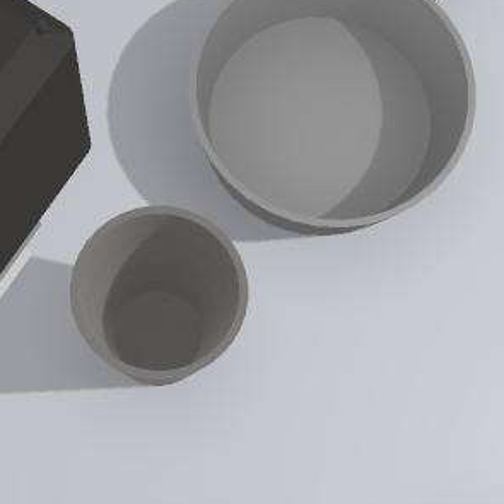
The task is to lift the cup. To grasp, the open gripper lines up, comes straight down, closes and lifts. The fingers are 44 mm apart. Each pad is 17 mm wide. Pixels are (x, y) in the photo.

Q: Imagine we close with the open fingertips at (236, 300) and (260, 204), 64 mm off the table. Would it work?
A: No
